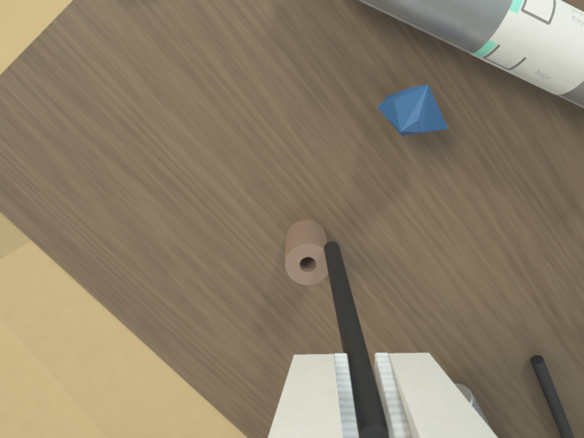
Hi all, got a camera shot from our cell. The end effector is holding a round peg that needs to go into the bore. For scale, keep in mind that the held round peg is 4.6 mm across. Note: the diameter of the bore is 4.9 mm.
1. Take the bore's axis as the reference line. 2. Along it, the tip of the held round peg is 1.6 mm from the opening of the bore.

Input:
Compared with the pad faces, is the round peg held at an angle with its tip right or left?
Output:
Left
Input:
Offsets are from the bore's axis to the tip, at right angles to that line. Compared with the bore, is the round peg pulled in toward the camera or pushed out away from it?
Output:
Pulled in
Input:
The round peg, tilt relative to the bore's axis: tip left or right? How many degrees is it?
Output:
Left, 0.7 degrees
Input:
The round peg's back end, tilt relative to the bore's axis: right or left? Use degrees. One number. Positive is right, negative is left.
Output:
0.7
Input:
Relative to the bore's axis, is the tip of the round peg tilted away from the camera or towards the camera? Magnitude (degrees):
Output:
Towards, 1.3 degrees
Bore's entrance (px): (307, 264)
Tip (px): (331, 248)
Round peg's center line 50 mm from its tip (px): (358, 364)
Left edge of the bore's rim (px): (299, 265)
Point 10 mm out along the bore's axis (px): (309, 280)
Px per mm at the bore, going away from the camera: 3.1
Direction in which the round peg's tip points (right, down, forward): [-0.02, -0.36, 0.93]
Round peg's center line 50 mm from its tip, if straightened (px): (354, 359)
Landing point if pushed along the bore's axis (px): (331, 246)
